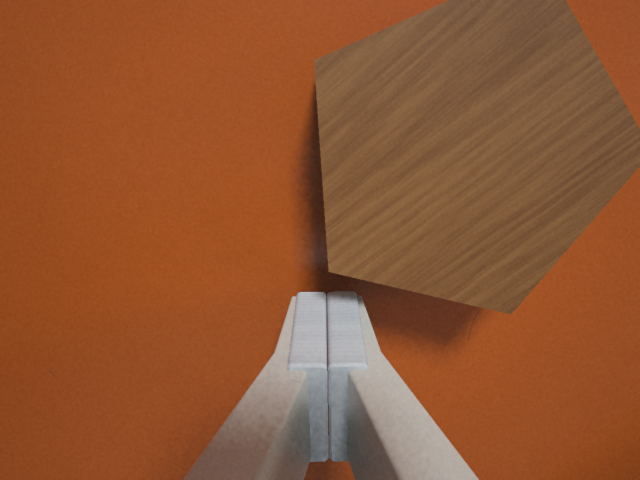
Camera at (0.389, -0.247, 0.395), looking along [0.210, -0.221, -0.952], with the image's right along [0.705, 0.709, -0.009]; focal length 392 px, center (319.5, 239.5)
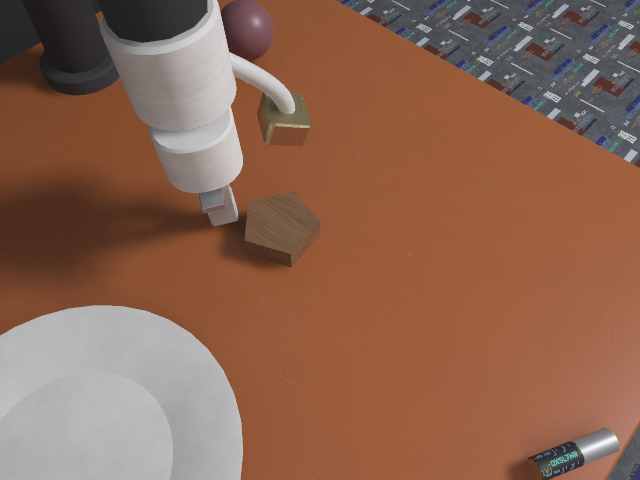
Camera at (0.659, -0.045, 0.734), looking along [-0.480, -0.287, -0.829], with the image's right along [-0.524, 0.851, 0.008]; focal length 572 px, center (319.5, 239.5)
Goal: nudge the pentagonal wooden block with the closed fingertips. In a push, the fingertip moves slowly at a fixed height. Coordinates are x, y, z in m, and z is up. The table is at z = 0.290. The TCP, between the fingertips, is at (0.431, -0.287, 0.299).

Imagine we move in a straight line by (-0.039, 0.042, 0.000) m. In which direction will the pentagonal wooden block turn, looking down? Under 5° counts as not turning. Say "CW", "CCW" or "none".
CW
